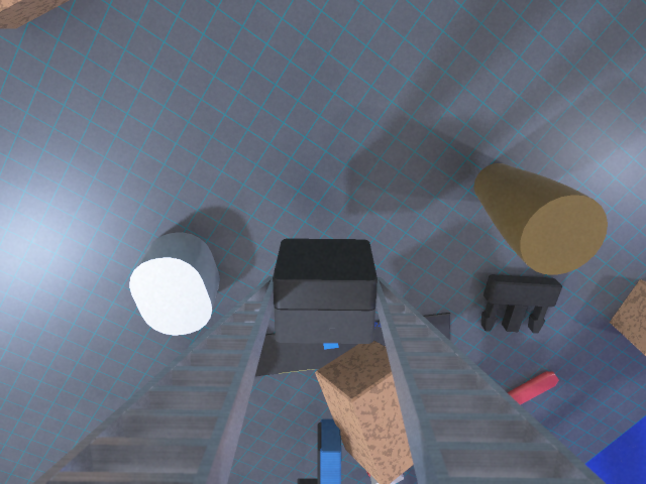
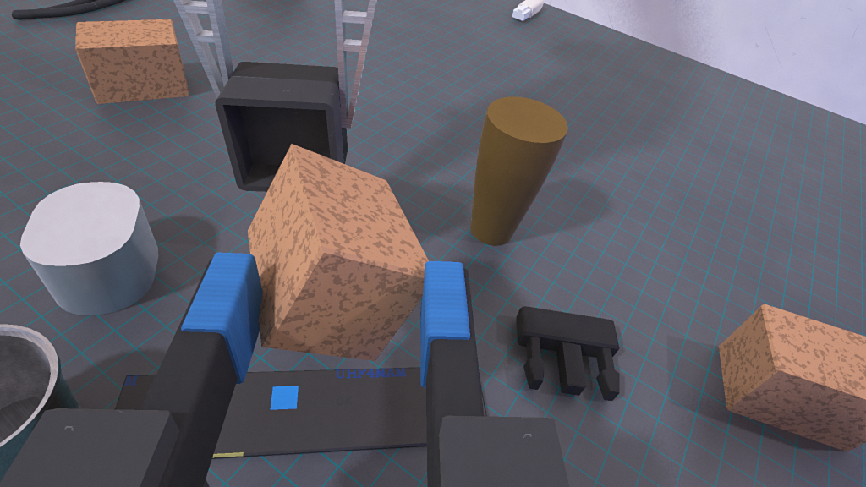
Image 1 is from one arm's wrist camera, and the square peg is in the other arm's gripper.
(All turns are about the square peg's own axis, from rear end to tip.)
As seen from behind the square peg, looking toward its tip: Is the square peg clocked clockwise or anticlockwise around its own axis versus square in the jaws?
Clockwise
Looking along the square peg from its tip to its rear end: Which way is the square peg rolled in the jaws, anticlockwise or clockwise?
Anticlockwise
